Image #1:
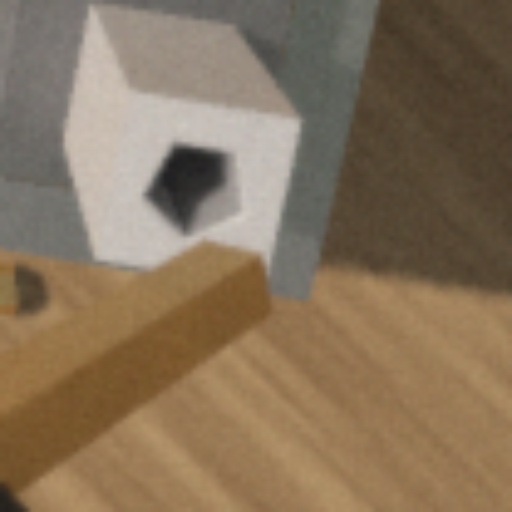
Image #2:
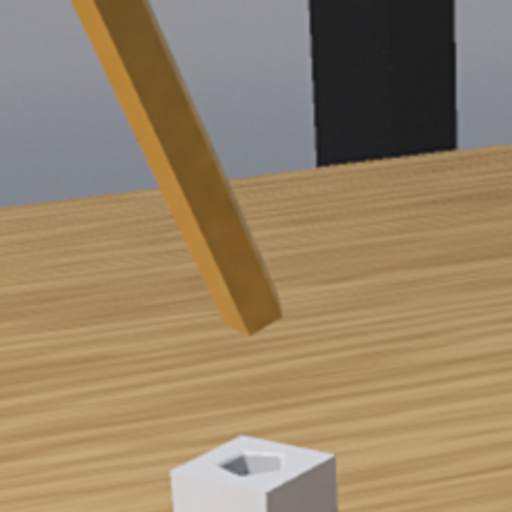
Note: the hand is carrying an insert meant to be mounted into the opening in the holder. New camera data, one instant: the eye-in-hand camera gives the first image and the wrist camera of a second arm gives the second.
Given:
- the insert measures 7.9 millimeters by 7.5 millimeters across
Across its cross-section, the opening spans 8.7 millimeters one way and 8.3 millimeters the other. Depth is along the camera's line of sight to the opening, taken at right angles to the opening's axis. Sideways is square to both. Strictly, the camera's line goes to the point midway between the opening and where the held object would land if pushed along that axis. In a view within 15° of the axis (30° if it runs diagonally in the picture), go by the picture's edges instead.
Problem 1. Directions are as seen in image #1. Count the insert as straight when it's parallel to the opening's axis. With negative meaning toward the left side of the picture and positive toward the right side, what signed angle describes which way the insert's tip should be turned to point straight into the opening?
-22°
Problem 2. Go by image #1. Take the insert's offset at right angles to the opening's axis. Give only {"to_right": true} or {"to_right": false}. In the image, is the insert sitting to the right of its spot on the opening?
{"to_right": false}
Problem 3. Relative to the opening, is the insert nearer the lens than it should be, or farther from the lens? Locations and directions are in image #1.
Farther
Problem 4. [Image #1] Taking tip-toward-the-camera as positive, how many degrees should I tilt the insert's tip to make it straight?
17 degrees
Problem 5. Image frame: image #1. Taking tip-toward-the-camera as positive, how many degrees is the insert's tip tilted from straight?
-17 degrees
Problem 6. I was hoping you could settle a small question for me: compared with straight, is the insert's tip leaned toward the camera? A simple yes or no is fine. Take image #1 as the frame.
No
